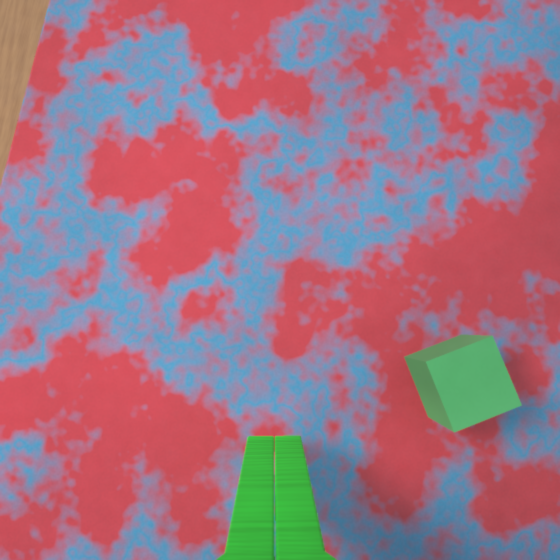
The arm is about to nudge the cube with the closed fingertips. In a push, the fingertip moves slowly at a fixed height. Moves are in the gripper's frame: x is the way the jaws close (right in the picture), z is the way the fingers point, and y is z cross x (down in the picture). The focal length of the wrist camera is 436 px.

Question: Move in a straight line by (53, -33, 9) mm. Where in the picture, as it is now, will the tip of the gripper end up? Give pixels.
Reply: (441, 354)

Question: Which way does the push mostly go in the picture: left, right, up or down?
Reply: right

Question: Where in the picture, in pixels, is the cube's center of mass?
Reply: (458, 379)

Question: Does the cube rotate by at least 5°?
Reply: Yes

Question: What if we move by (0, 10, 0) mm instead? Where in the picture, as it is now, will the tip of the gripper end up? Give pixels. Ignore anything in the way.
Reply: (274, 498)

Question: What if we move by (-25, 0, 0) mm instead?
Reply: (191, 468)

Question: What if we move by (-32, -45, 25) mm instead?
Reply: (181, 305)
